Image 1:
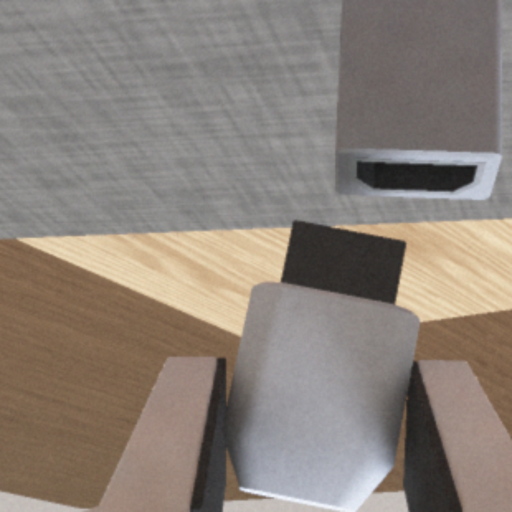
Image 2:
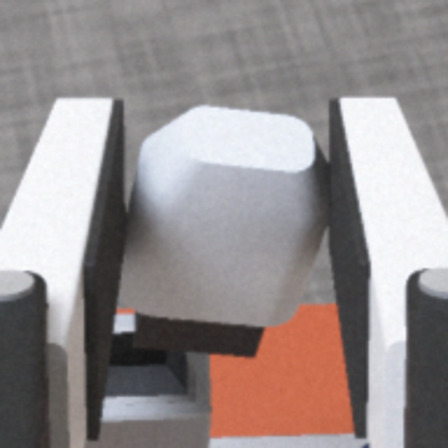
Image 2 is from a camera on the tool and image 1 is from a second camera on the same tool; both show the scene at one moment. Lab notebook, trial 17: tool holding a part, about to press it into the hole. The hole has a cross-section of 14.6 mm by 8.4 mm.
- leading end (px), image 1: [348, 238]
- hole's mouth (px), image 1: [415, 177]
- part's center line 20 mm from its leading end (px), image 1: [317, 397]
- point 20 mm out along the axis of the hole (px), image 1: [411, 331]
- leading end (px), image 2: [194, 325]
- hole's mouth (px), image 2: [124, 364]
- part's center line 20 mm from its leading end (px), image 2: [226, 214]
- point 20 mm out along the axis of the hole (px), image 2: [124, 273]
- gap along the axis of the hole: 8 mm
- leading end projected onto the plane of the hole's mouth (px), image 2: [192, 362]
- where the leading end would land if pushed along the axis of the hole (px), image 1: [351, 174]
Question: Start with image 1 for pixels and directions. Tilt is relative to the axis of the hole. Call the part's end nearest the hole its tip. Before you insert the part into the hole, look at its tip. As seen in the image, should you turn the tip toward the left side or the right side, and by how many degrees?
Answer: The left side, 8.6 degrees
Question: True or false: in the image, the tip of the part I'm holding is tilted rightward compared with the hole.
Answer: True
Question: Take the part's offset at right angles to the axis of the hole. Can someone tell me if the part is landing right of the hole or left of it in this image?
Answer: It's landing left of it.
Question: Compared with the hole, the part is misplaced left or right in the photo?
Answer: Left
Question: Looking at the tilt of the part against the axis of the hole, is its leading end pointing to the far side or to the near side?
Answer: near side
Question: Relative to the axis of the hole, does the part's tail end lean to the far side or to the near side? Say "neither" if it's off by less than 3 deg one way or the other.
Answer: far side
